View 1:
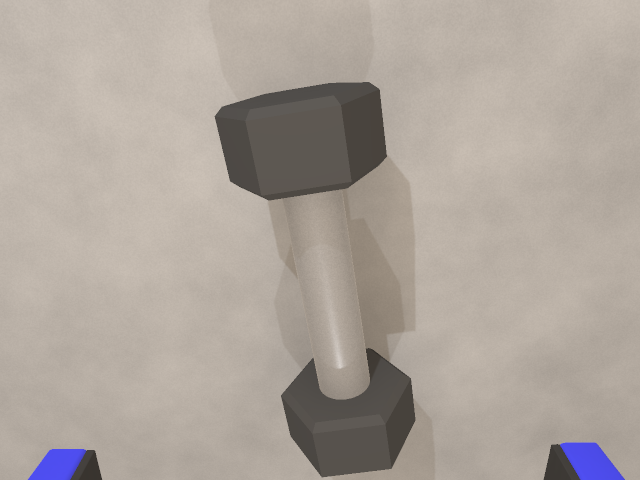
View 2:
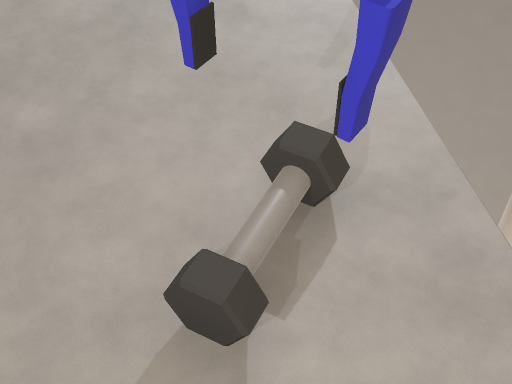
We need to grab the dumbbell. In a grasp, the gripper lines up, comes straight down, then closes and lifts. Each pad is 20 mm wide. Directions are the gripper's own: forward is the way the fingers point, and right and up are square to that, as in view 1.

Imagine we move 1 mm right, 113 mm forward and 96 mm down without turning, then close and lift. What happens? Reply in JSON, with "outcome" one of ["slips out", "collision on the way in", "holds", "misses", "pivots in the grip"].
{"outcome": "slips out"}

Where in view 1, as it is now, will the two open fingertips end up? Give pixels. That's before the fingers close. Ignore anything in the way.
(230, 434) and (418, 431)

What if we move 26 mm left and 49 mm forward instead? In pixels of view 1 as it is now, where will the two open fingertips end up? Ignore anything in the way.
(82, 350) and (390, 347)
